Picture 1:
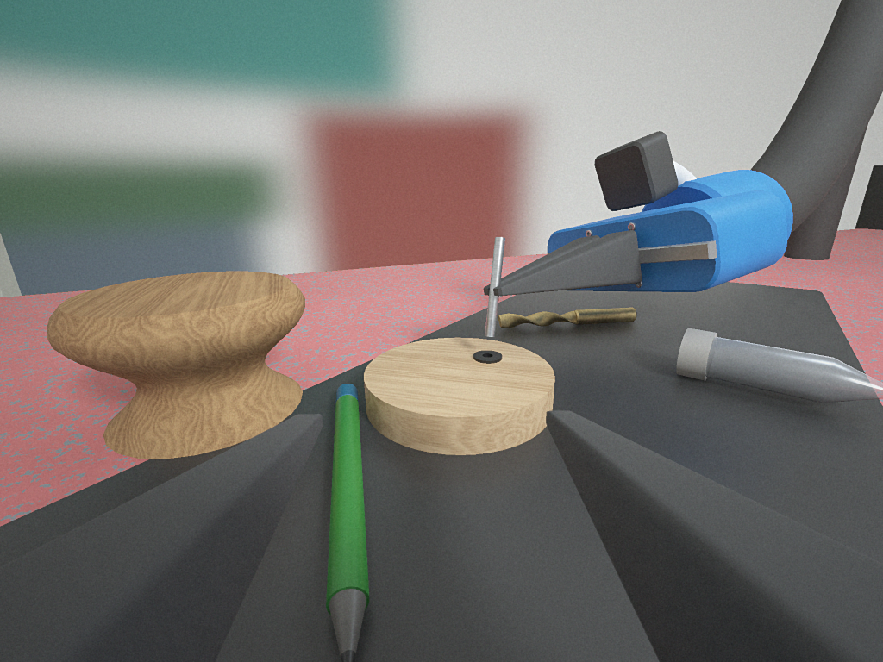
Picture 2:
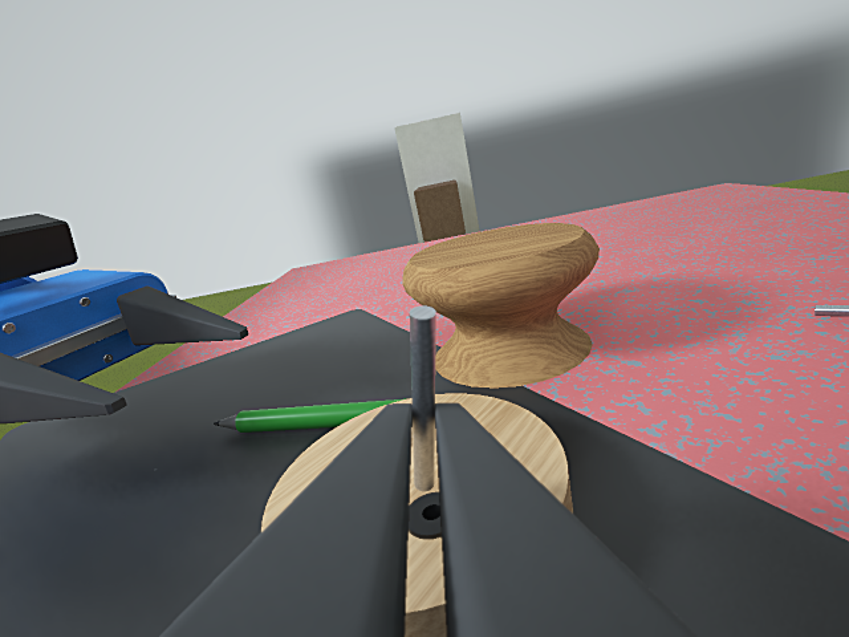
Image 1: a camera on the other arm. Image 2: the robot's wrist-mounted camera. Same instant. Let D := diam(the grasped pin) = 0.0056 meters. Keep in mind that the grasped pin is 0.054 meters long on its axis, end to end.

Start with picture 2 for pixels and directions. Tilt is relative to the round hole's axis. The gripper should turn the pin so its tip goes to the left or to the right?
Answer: So the tip goes to the right.
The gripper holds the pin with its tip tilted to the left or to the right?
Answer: The tip is tilted to the left.
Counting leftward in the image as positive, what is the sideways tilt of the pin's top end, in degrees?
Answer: -9°
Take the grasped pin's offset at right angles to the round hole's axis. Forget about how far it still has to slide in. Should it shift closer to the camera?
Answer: No
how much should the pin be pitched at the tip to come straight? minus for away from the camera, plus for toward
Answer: +14°
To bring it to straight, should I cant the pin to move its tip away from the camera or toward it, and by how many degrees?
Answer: Tip toward the camera, 14°
